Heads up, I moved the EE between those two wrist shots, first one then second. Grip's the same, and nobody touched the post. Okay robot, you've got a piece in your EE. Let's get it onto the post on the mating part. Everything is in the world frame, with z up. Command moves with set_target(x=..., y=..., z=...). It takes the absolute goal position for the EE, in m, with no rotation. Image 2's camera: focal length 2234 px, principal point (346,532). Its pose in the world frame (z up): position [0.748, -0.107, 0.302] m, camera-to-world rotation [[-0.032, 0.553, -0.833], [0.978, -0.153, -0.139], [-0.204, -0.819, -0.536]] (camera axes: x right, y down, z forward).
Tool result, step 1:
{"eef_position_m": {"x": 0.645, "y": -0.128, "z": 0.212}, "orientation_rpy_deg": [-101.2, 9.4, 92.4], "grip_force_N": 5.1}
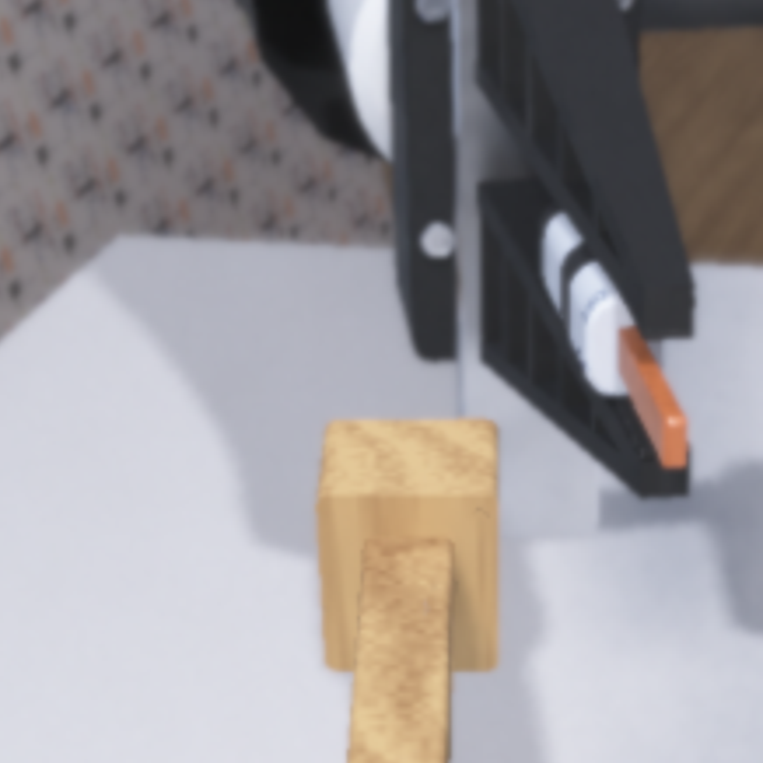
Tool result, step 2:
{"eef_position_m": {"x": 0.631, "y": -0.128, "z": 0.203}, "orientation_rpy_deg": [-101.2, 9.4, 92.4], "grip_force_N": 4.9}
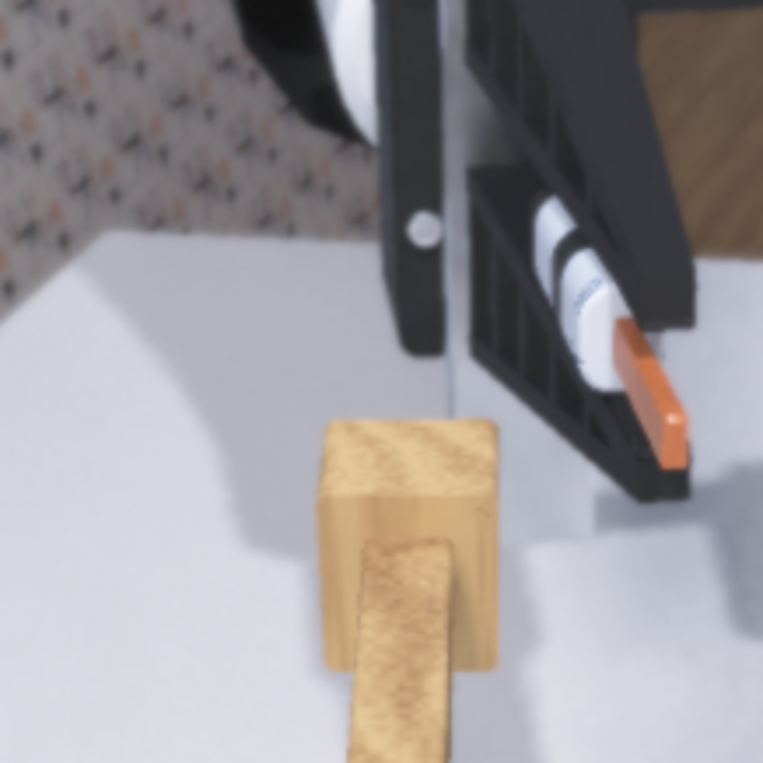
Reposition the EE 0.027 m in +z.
set_target(x=0.631, y=-0.128, z=0.230)
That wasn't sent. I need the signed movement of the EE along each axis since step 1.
{"x": -0.014, "y": 0.000, "z": -0.009}
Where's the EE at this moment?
{"x": 0.631, "y": -0.128, "z": 0.203}
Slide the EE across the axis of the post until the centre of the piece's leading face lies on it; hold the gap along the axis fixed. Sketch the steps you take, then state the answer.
Now at {"x": 0.631, "y": -0.128, "z": 0.203}
Move by {"x": -0.002, "y": 0.023, "z": -0.005}
x: 0.631 - 0.002 = 0.629
y: -0.128 + 0.023 = -0.105
z: 0.203 - 0.005 = 0.198
=> set_target(x=0.629, y=-0.105, z=0.198)
